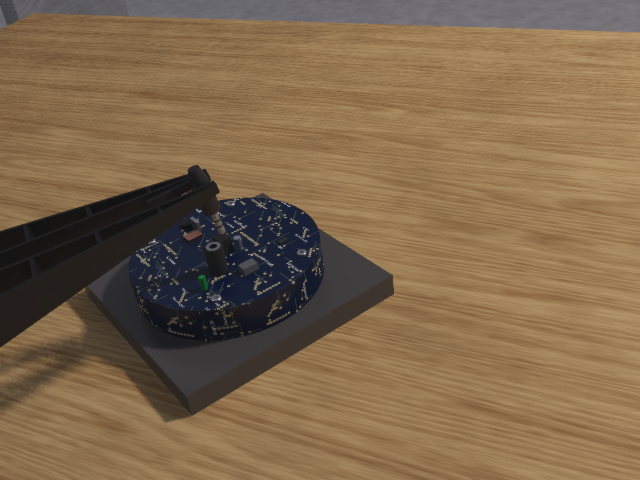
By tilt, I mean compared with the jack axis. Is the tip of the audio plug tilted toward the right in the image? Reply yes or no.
yes

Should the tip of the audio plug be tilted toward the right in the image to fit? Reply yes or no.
no

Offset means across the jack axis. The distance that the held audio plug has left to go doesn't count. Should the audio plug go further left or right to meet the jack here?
left

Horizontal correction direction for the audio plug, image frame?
left

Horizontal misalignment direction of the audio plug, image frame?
right
